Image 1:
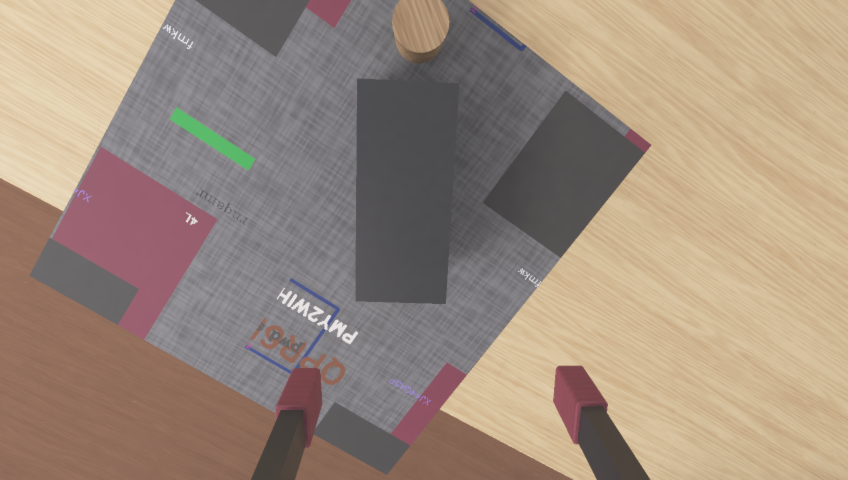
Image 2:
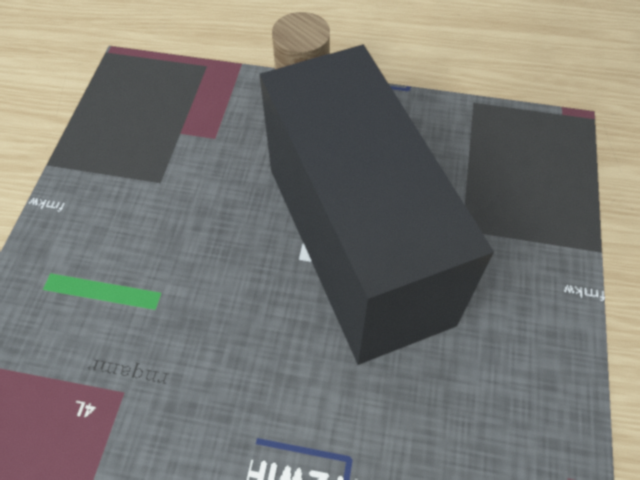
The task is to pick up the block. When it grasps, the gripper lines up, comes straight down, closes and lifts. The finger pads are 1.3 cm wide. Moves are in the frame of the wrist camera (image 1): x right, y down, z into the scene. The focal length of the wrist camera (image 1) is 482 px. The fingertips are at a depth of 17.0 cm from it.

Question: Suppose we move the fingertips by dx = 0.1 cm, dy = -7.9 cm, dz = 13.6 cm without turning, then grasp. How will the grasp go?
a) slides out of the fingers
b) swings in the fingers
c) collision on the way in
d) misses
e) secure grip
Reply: c
